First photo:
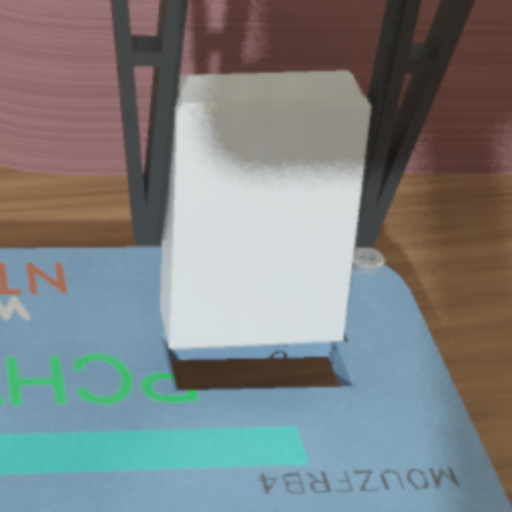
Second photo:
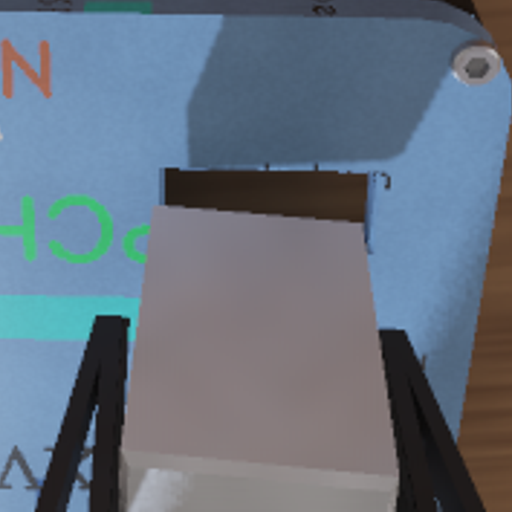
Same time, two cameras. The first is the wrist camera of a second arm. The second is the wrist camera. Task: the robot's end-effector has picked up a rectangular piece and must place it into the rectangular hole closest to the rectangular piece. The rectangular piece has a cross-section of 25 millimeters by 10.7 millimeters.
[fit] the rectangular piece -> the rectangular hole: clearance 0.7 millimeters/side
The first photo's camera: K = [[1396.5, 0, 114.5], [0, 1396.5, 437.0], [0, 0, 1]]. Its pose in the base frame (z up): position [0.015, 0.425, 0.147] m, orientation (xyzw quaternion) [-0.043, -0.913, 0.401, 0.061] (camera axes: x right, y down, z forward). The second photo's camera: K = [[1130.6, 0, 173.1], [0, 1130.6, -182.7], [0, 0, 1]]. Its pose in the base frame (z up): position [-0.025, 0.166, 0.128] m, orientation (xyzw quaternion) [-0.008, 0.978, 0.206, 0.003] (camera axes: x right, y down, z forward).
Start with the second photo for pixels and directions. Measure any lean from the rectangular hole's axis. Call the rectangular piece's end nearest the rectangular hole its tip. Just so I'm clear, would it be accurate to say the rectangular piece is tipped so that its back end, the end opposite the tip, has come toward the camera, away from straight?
Yes
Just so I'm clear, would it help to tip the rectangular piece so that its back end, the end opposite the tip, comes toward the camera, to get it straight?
No
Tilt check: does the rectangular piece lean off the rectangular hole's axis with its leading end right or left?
right
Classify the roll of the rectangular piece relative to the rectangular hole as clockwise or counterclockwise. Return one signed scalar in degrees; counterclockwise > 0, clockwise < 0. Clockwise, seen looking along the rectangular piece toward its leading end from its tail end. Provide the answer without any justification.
-2
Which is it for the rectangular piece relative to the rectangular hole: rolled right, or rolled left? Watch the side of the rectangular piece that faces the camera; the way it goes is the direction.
right
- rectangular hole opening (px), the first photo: (258, 359)
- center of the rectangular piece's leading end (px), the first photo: (249, 329)
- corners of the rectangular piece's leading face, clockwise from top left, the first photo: (166, 316), (321, 309), (334, 342), (174, 349)
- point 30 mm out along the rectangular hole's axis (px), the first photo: (290, 186)
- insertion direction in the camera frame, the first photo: [-0.08, 0.74, 0.67]
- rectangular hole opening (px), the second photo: (268, 211)
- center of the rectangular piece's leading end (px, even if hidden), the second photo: (253, 246)
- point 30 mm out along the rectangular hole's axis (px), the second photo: (288, 424)
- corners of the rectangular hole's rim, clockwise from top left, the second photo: (164, 171), (377, 175), (369, 250), (163, 246)
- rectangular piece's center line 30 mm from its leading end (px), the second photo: (254, 451)
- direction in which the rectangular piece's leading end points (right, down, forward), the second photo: [0.07, -0.30, 0.95]
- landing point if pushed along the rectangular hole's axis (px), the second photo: (251, 212)
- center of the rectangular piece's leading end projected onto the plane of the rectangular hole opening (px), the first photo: (244, 360)
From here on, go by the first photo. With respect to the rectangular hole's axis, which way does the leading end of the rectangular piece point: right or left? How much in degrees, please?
right, 5°
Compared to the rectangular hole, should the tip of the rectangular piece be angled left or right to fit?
Left.
